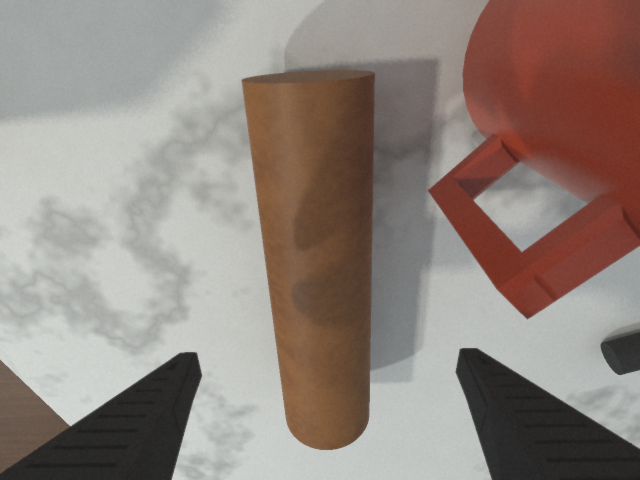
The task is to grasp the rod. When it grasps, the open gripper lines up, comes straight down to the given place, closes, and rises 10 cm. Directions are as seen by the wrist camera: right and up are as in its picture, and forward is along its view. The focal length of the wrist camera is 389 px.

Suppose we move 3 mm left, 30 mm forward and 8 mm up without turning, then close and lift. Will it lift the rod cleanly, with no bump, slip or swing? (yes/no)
no

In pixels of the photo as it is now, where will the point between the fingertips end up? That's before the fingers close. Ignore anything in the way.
(317, 313)

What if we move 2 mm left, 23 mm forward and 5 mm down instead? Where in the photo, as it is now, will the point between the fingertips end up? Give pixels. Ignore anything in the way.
(319, 354)

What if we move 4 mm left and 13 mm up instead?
(313, 316)
